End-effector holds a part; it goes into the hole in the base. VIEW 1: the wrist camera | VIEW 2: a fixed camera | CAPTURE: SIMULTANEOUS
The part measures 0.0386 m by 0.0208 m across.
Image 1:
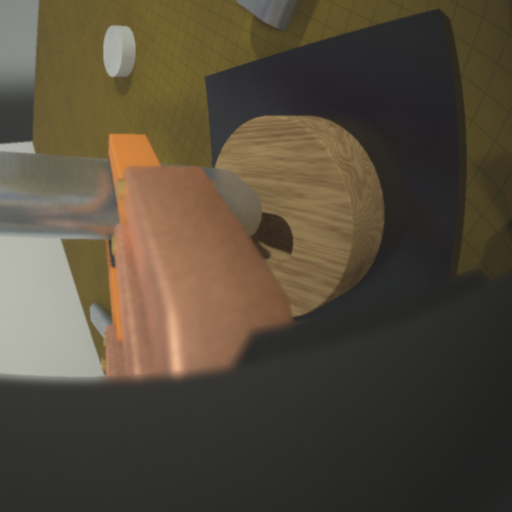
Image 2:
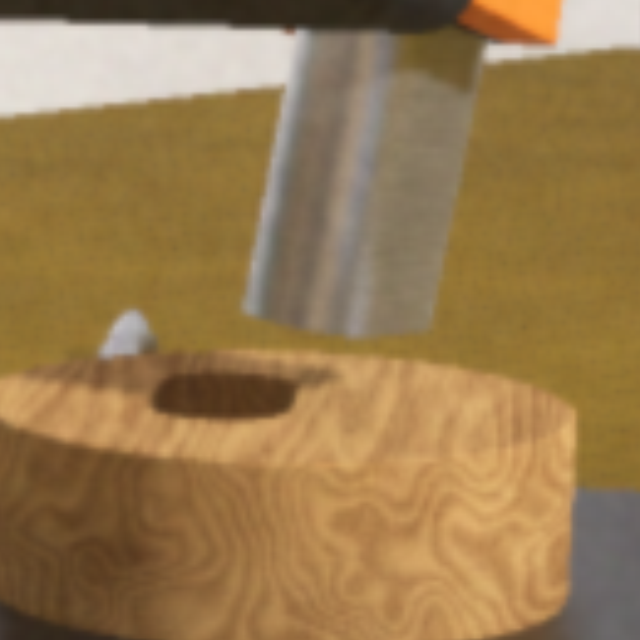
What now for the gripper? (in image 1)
Swing the part's tail end 9.1 degrees down in the image, pivoting on its leading end. Twist it 24.9 degrees counterclockwise, as seen from its tail end. Move the part 17.5 mm down in the image. Then slide it straight in.
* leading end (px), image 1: [235, 201]
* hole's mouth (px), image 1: [261, 235]
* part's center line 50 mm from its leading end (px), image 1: [132, 197]
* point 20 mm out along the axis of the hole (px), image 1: [228, 244]
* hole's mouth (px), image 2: [223, 395]
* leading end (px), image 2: [337, 318]
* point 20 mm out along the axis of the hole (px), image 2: [227, 268]
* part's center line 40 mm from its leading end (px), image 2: [387, 64]
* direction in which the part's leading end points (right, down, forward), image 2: [-0.16, 0.97, 0.19]
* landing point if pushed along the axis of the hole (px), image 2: [334, 394]
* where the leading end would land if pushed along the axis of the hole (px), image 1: [253, 198]
